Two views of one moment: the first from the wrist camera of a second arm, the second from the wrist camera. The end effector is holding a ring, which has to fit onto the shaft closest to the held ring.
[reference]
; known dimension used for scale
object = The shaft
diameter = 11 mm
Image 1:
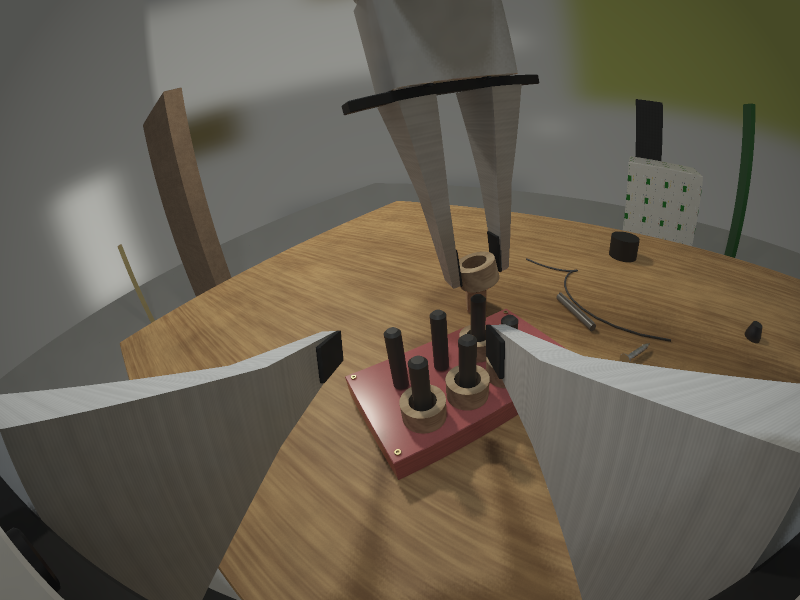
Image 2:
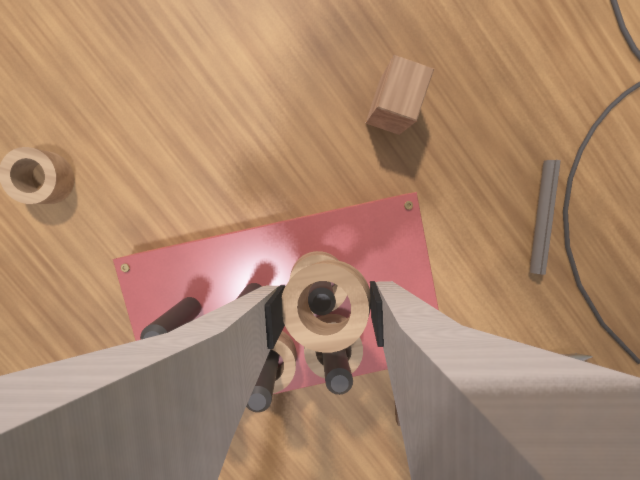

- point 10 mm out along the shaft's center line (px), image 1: [477, 283]
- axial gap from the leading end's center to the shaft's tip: 9.4 mm
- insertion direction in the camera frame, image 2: [-0.02, -0.11, 0.99]
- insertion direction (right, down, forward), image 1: [0.12, 0.86, 0.50]
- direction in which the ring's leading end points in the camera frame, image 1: [0.35, 0.81, 0.46]

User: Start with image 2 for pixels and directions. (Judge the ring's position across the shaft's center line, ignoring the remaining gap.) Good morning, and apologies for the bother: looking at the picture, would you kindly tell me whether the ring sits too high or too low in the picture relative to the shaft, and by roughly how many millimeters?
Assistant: Too high, by 3.6 mm

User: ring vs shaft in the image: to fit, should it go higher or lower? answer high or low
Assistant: low

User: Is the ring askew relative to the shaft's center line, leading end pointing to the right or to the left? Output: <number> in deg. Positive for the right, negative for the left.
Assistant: +13
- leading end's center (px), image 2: [331, 299]
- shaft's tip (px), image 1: [478, 296]

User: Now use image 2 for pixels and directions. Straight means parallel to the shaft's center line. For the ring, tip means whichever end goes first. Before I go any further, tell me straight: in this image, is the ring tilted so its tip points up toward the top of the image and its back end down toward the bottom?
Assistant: No
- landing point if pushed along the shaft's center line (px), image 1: [479, 293]
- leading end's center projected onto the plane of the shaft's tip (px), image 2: [329, 293]
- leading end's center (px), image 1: [479, 281]
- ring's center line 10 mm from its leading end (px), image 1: [476, 268]
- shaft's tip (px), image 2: [321, 302]
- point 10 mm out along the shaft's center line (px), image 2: [322, 310]
